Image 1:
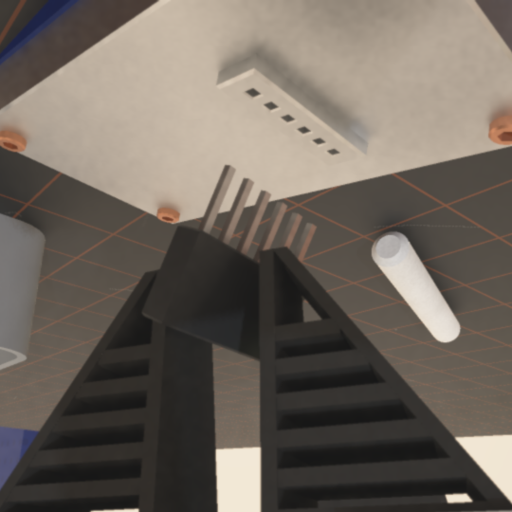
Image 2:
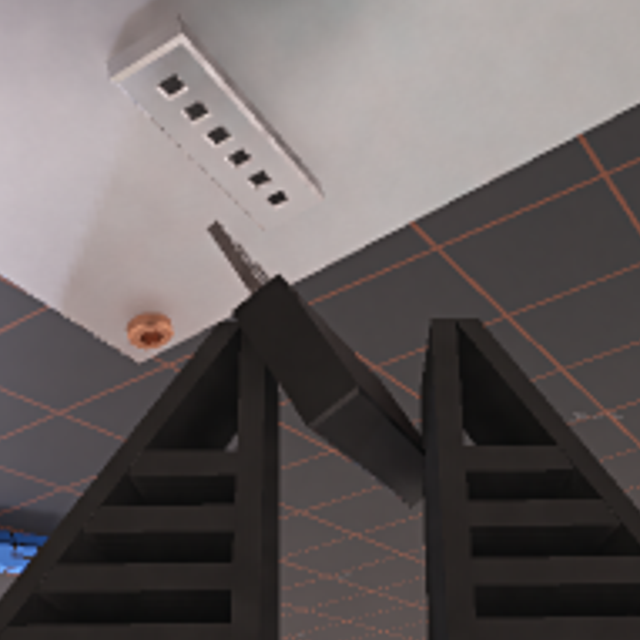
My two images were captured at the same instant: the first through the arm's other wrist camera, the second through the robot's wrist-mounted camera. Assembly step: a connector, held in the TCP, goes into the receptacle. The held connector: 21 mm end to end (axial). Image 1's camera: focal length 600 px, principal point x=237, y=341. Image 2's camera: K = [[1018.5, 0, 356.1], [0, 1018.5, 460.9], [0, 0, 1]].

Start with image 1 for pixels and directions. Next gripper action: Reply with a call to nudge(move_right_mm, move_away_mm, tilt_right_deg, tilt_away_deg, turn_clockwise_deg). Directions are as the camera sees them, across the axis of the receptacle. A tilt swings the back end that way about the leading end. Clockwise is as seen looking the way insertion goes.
nudge(1.3, 2.8, 14, -9, -3)

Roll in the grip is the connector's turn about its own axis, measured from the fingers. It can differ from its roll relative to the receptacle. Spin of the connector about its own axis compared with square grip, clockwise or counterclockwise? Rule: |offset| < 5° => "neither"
counterclockwise
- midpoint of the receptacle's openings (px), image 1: x=295, y=125
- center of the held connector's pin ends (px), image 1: x=274, y=198
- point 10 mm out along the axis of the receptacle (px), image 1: x=285, y=192
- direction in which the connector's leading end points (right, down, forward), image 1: [0.39, -0.92, -0.01]
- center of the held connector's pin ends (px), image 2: x=264, y=277
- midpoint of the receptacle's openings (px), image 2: x=229, y=148
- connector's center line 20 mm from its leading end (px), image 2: x=383, y=448
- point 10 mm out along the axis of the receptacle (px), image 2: x=252, y=235
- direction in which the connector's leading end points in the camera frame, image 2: [-0.50, -0.74, 0.45]
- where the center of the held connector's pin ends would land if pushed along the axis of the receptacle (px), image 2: x=236, y=171
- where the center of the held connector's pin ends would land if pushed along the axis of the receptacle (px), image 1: x=288, y=113
